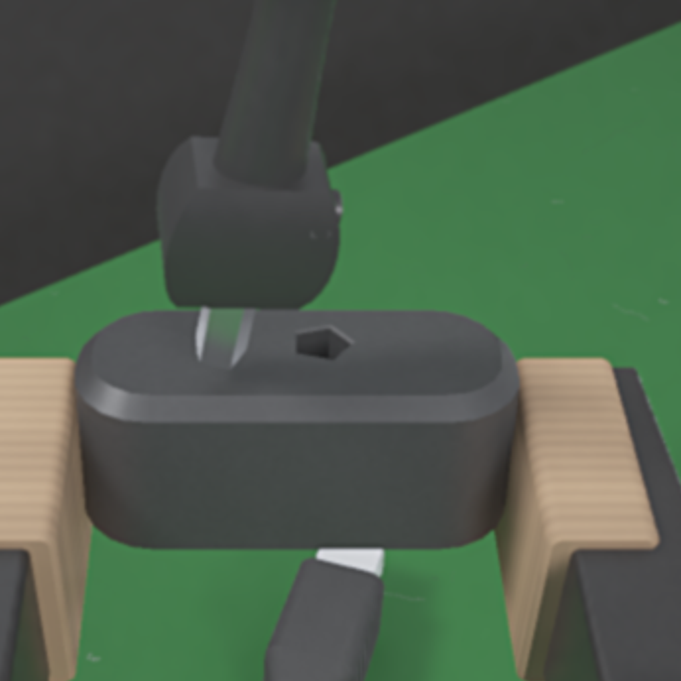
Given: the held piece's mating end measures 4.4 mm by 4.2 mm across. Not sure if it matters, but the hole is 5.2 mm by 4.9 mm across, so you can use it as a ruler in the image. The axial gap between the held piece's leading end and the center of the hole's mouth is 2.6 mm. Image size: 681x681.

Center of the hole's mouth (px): (321, 342)
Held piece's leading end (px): (218, 351)
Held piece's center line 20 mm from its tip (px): (256, 180)
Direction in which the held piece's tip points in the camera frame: [-0.16, 0.71, 0.69]
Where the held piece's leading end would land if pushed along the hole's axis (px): (219, 376)
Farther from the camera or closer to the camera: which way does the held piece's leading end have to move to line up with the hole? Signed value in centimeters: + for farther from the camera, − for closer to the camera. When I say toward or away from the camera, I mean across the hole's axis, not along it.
0.53
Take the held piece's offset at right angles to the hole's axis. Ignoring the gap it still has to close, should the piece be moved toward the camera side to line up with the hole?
No
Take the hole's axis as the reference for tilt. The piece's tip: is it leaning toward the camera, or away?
away
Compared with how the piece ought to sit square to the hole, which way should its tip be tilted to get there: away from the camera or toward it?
Toward it
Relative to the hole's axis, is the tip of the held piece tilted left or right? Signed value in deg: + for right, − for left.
-9
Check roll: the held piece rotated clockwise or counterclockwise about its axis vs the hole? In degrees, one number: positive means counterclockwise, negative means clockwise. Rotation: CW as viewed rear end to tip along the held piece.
8
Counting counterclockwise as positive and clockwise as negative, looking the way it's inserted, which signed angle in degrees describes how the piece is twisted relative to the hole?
8°
